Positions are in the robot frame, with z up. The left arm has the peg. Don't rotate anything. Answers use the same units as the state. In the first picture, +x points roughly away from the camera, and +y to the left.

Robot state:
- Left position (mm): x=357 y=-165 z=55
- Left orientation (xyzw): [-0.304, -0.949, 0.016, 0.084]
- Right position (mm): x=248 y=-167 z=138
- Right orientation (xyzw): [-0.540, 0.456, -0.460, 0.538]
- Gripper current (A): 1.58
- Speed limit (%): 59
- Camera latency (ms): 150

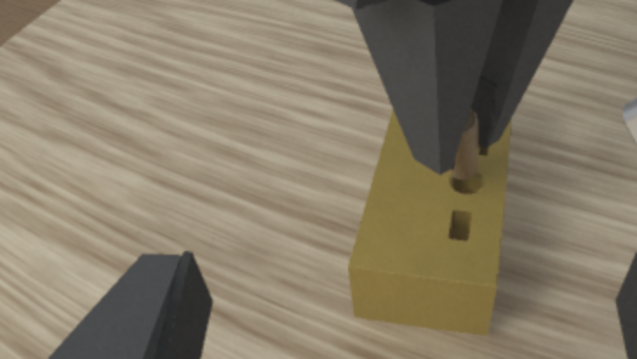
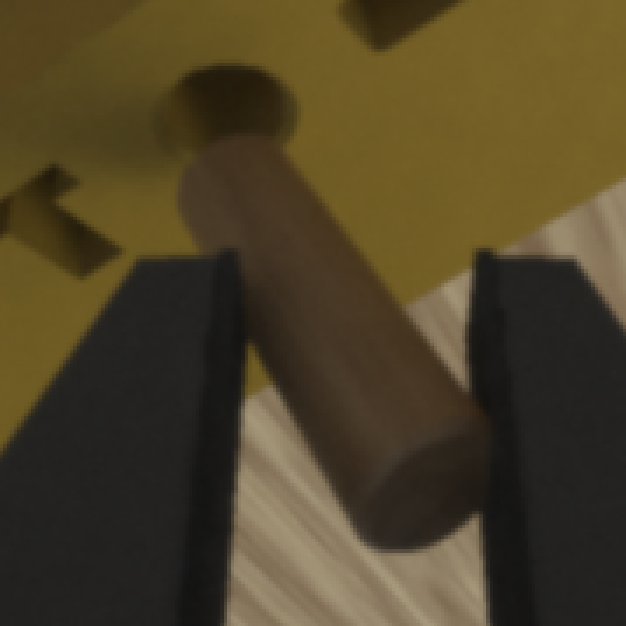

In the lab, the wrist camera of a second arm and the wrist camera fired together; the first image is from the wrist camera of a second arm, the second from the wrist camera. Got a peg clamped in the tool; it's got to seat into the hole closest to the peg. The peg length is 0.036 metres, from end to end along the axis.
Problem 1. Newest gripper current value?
1.58 A

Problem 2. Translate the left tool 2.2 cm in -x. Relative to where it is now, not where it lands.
x=-22 y=0 z=0

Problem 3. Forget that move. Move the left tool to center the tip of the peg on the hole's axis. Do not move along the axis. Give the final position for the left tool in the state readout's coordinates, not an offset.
x=356 y=-167 z=55
